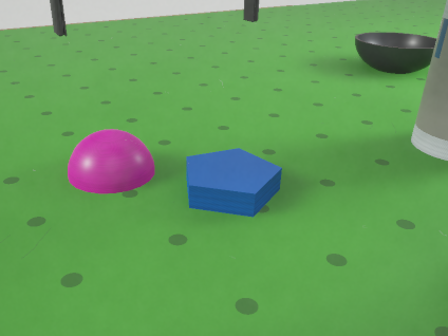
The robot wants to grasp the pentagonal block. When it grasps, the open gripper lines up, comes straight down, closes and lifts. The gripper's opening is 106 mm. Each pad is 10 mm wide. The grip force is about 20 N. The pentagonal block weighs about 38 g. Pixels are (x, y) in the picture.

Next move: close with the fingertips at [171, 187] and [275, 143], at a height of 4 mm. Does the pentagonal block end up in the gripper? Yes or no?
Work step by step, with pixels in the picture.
Way in: clear.
The fingers overlap it by 12 mm from their tips.
They meet a corner or a slope.
That's too steep for friction to hold.
Answer: No
